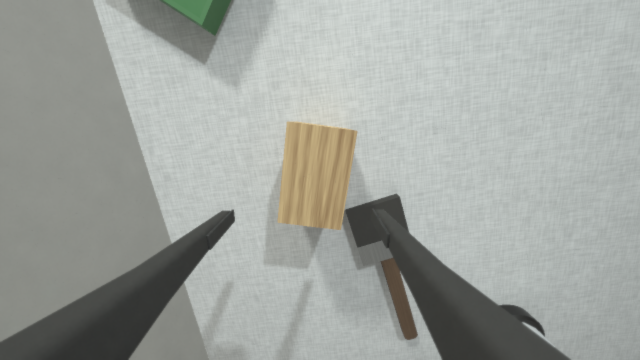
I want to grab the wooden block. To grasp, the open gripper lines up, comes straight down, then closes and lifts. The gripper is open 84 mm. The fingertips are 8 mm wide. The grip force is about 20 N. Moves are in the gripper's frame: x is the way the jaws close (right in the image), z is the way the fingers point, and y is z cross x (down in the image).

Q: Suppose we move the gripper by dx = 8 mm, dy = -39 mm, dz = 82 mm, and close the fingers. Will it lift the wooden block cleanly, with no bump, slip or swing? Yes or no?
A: Yes
